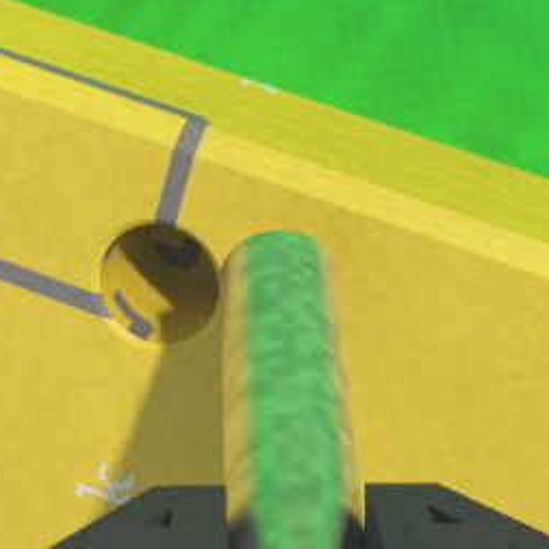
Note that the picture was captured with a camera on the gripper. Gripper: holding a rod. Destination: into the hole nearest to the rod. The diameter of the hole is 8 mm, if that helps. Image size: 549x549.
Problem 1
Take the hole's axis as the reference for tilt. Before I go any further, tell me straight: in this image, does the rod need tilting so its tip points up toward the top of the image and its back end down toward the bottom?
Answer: No
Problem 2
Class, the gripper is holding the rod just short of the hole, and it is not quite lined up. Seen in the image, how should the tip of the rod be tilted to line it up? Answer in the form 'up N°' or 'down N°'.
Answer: down 20°
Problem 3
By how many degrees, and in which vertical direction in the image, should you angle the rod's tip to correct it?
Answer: 20° down
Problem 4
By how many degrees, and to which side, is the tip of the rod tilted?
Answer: 15° to the left
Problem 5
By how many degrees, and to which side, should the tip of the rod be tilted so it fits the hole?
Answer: 15° to the right
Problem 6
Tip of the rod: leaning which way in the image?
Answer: Left
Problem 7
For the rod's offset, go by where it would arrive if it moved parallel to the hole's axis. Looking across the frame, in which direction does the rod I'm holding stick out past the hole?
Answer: To the right.
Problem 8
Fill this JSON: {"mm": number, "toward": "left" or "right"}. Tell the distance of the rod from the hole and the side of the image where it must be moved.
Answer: {"mm": 8.7, "toward": "left"}
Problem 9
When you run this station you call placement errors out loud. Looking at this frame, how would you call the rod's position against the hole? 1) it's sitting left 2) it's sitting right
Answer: 2
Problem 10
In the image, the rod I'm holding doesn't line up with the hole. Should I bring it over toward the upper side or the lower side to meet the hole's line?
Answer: lower
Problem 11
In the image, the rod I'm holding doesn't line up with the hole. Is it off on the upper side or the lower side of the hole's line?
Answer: upper
